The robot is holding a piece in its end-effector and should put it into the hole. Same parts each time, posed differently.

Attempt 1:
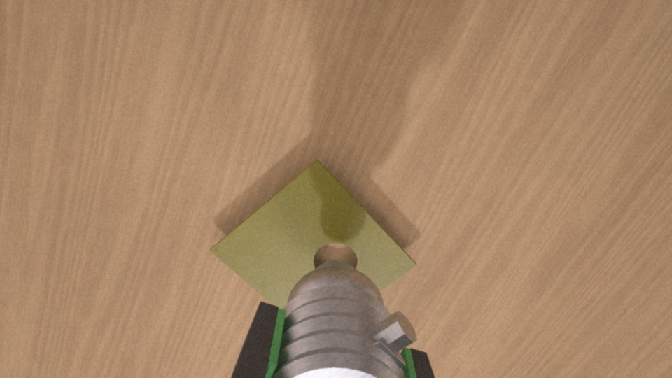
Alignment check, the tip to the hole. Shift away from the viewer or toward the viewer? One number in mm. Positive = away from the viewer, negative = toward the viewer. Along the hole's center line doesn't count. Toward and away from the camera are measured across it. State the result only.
0
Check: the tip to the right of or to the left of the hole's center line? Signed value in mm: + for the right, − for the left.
0
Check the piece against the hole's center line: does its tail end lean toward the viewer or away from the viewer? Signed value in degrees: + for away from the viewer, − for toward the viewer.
0.0

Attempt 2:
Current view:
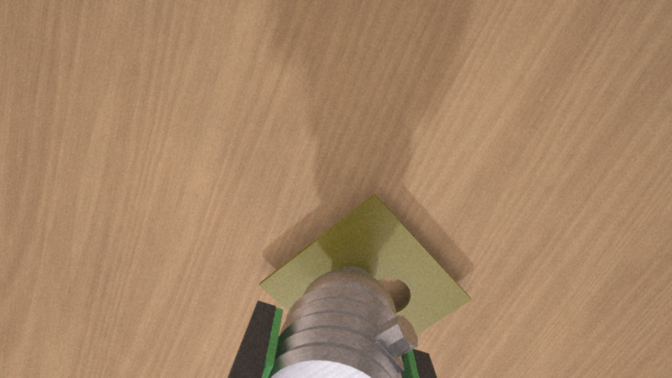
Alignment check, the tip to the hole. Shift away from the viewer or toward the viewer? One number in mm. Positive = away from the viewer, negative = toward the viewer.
8
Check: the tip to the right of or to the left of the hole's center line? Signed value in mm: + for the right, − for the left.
-12
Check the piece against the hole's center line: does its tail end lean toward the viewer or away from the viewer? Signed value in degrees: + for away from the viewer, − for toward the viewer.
-4.6

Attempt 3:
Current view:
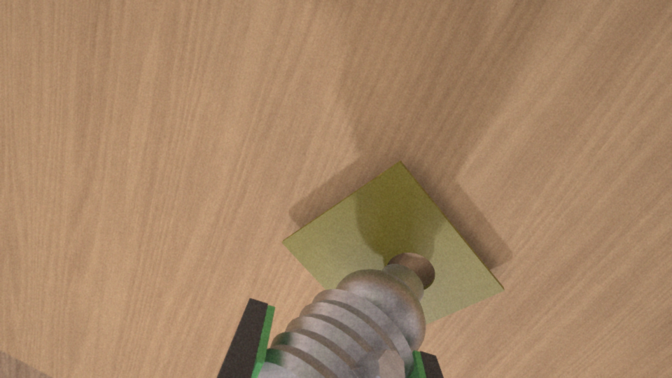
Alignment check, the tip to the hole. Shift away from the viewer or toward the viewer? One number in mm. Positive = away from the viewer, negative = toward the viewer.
-2
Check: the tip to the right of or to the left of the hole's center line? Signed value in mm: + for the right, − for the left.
-2
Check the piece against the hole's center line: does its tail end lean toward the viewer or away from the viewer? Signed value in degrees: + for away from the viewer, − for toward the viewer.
5.8

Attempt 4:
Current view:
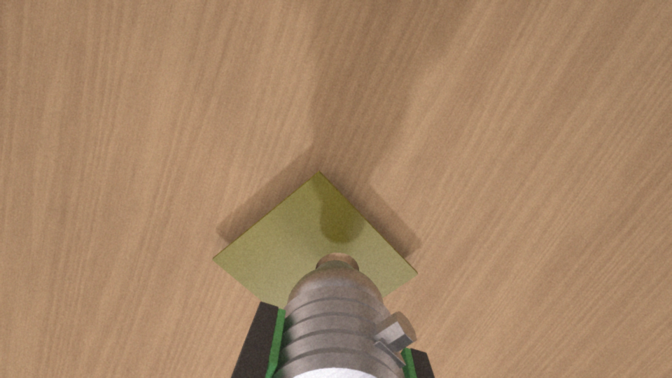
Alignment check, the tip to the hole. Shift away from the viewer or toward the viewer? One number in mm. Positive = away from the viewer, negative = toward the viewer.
4
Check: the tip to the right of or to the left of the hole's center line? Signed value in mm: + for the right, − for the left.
-1
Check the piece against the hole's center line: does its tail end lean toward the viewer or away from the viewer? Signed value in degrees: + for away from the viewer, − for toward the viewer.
-1.7

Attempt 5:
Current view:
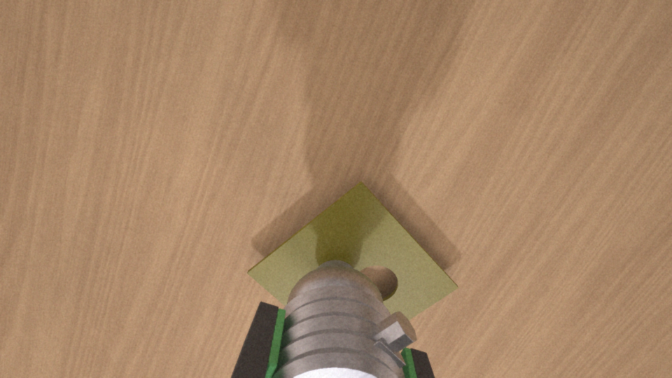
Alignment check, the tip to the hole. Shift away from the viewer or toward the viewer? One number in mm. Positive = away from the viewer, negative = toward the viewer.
7
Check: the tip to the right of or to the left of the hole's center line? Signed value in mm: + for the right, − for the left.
-14
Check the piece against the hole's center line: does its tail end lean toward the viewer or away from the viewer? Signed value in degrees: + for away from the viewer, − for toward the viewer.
0.0

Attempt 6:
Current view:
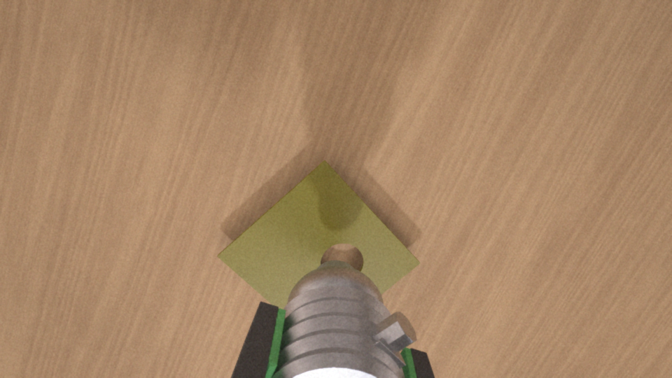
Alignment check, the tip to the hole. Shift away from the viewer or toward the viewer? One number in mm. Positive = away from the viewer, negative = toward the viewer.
2
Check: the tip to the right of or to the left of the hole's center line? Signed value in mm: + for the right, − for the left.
-3
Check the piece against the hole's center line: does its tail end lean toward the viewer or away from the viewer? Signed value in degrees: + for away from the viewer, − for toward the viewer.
5.0

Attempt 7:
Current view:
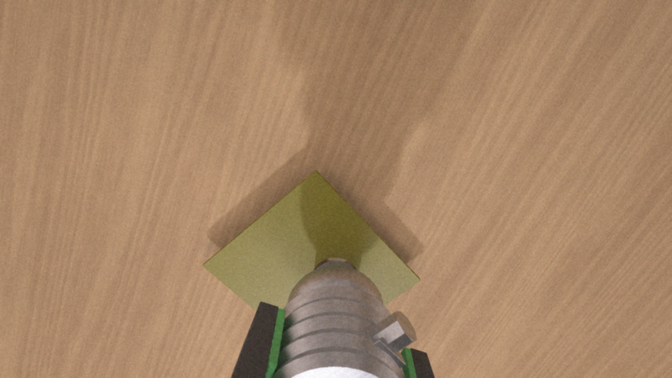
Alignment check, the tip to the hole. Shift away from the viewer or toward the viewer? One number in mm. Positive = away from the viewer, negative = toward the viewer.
0
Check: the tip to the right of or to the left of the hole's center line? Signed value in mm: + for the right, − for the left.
0
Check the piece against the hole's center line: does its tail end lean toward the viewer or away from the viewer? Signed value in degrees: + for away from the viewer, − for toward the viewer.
0.0

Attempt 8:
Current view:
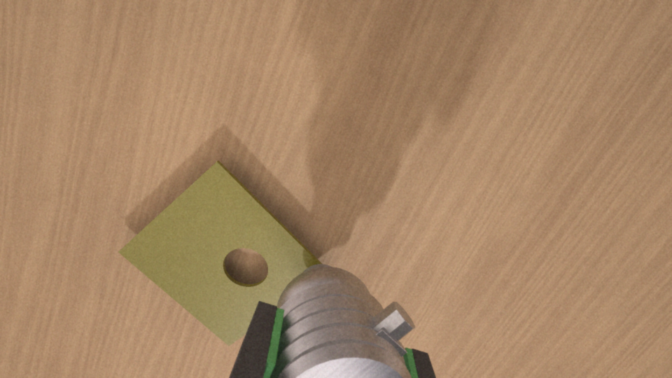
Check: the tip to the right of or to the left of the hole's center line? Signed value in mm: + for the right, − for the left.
27
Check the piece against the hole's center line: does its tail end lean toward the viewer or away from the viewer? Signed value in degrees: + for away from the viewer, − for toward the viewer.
-5.7
